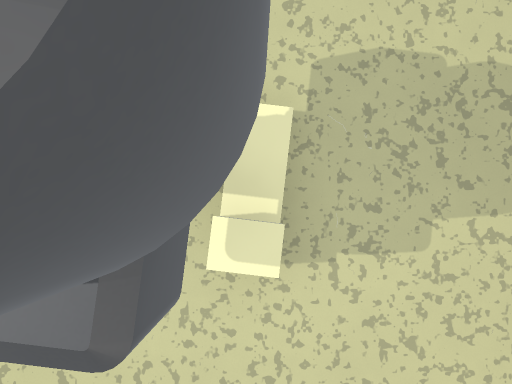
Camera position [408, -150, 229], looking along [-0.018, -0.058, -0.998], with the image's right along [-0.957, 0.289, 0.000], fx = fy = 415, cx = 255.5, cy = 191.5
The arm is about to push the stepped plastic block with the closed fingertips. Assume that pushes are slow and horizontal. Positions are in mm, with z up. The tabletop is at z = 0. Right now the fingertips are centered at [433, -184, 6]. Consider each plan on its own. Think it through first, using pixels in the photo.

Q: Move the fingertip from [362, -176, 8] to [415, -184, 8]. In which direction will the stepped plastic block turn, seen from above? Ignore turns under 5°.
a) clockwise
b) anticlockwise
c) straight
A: Center of mass: [251, 204]
Path: [322, 148] to [224, 162]
Looking along the push, its line passes 25 mm right of the center of mass.
Pushing on the right turns it counterclockwise.
Answer: b

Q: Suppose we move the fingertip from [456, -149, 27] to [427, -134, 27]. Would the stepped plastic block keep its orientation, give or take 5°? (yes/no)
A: Center of mass: [251, 204]
Path: [161, 249] to [226, 261]
Looking along the push, its line passes 29 mm right of the center of mass.
Pushing on the right turns it counterclockwise.
Answer: no

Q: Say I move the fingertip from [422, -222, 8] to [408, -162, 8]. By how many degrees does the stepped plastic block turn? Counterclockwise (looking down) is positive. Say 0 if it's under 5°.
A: Center of mass: [251, 204]
Path: [192, 97] to [248, 197]
The line of the push goes through the center of mass.
The fingertip meets that side 54° from head-on, so it slides along it, and the force ends up left of the center of mass.
That turns it clockwise.
Answer: -28

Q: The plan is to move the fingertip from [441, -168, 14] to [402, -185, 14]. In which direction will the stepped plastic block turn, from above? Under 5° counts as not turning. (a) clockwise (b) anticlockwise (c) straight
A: Center of mass: [251, 204]
Path: [185, 203] to [248, 150]
Looking along the push, its line passes 23 mm left of the center of mass.
Pushing on the left turns it clockwise.
Answer: a
